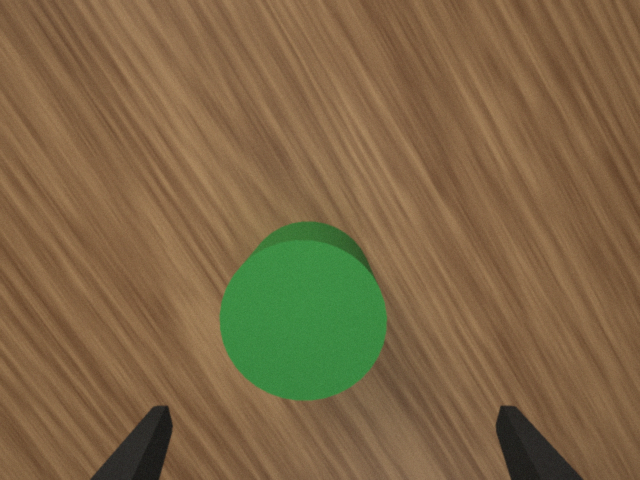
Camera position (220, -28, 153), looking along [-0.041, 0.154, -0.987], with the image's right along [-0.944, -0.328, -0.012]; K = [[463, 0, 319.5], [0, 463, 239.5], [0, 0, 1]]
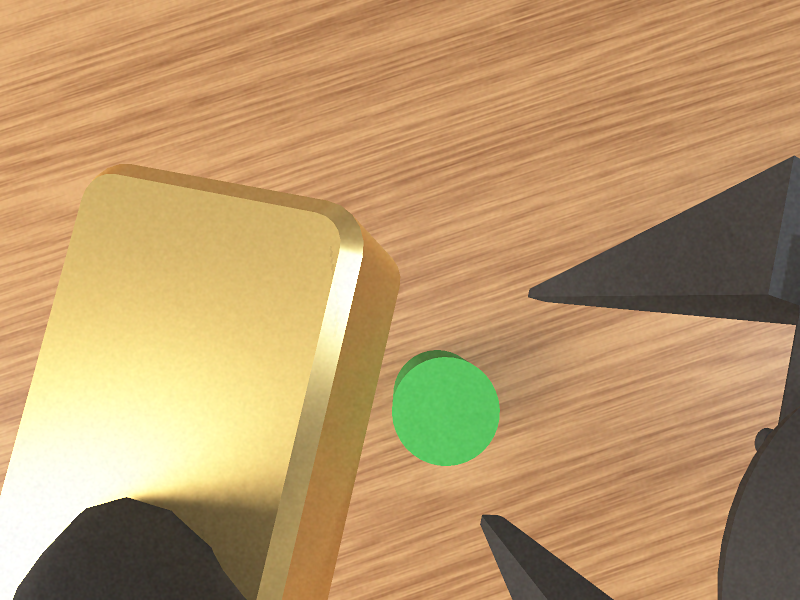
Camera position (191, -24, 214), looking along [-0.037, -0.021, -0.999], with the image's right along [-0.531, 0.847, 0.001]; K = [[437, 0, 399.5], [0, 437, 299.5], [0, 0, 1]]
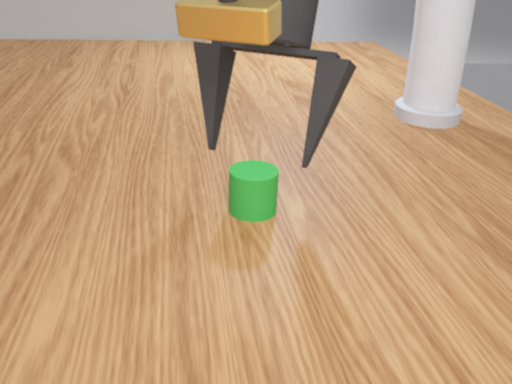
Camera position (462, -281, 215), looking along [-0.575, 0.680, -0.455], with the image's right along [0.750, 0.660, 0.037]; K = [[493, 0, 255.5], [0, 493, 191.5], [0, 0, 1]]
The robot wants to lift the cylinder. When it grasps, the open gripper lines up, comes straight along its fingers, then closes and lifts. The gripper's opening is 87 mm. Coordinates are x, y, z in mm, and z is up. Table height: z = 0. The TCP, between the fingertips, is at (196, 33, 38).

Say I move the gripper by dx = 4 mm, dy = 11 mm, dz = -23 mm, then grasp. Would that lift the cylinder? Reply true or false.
false

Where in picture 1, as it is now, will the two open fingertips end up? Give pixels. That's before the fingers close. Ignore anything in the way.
(172, 404) and (446, 404)

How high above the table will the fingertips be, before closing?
16 mm

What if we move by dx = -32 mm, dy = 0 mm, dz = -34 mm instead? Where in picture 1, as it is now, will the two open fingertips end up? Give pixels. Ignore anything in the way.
(292, 390) and (547, 390)

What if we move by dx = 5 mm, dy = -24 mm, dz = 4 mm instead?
(172, 333) and (522, 332)

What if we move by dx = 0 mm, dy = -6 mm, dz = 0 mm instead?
(176, 395) and (506, 395)

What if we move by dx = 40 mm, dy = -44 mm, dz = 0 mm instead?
(66, 211) and (417, 209)

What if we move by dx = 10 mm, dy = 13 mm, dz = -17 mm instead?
(145, 412) and (428, 412)
